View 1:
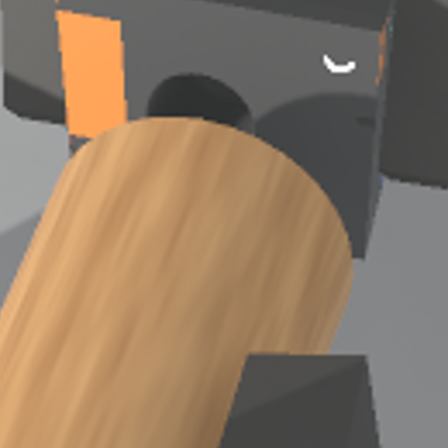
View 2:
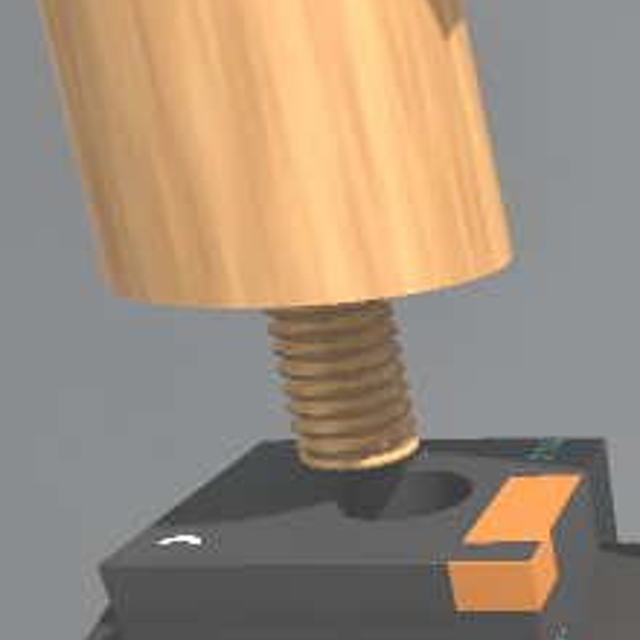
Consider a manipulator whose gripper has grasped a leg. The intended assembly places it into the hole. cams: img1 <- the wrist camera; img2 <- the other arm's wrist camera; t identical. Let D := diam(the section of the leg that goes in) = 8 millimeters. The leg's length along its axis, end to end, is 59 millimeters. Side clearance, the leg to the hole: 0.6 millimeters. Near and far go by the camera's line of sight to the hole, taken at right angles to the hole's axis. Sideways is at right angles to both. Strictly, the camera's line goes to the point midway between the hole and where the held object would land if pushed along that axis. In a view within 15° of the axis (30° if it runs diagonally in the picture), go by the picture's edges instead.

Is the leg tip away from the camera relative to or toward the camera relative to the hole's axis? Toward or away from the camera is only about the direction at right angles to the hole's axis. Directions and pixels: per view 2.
Away
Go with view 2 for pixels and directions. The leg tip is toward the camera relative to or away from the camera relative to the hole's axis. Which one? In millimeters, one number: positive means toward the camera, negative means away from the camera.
-3.8
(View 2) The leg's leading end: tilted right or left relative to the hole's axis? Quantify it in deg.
Left, 1 deg
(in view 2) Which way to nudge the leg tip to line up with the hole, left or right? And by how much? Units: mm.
Right, 2.2 mm
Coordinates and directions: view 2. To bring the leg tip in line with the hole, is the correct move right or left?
Right
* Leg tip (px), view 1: (237, 169)
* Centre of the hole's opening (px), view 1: (201, 122)
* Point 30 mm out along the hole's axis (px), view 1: (107, 340)
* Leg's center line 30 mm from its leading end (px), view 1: (146, 393)
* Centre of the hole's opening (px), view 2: (404, 494)
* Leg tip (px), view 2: (360, 451)
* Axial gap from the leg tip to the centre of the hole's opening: 2.1 mm
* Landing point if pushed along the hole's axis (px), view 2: (367, 480)
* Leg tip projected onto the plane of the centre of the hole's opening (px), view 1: (242, 156)
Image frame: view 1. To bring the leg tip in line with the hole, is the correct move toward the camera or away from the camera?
Toward
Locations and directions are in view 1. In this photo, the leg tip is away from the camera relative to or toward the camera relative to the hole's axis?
Away
